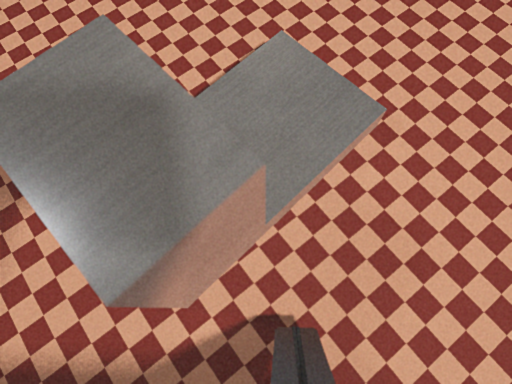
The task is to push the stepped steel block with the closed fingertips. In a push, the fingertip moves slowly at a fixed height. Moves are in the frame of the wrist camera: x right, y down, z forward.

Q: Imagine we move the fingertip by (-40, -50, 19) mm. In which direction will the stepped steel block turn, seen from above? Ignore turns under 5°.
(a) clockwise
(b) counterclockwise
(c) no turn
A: a

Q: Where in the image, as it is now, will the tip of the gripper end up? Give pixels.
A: (188, 185)
